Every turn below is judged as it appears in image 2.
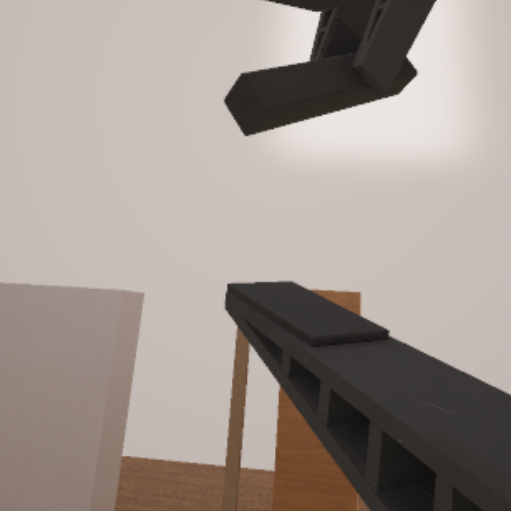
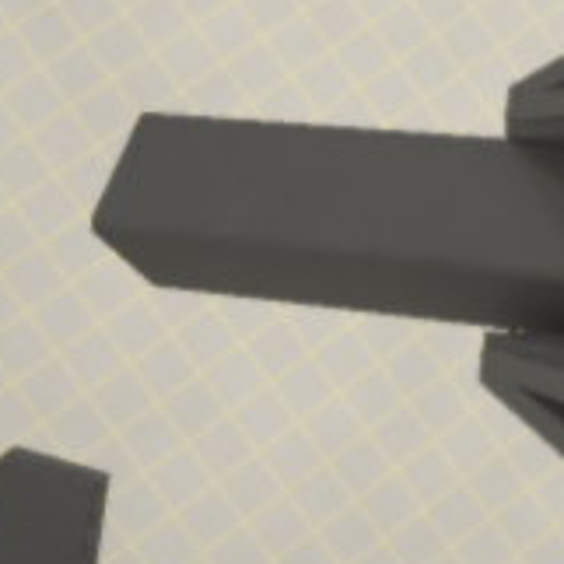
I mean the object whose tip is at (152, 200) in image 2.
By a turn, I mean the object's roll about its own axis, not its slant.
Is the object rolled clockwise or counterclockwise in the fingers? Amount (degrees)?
27° clockwise
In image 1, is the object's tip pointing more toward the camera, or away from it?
toward
